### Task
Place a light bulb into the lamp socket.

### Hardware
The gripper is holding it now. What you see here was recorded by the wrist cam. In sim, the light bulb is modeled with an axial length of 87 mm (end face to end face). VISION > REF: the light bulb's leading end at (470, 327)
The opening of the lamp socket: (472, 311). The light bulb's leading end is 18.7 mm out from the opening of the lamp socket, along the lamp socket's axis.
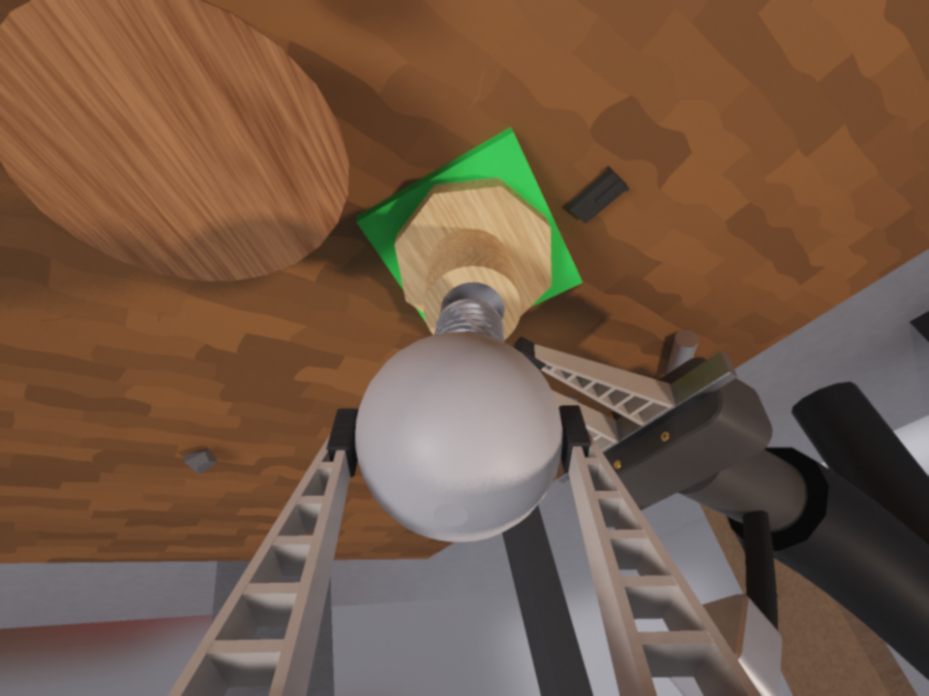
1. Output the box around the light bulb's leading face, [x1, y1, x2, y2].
[439, 299, 501, 353]
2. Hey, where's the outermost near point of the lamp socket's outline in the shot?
(470, 282)
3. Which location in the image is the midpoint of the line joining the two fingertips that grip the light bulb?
(459, 420)
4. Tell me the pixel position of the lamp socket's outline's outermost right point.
(504, 309)
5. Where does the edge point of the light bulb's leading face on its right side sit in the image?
(501, 326)
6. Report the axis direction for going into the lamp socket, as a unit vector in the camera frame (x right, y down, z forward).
[-0.02, -0.56, 0.83]
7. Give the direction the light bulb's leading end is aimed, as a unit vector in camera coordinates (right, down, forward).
[0.06, -0.53, 0.84]
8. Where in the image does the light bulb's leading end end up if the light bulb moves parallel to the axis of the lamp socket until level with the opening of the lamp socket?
(468, 303)
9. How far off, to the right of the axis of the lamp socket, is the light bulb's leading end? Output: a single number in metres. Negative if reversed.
-0.0013
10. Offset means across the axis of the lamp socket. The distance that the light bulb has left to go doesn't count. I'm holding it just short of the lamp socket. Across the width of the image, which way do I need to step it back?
To the right.
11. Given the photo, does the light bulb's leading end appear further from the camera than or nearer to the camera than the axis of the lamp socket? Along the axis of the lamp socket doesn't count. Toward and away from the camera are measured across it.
nearer
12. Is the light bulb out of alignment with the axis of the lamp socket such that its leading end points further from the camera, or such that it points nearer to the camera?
further
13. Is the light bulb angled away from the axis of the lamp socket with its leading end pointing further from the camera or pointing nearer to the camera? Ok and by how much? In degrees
further, 2 degrees
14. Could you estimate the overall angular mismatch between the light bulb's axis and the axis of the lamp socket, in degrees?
5 degrees
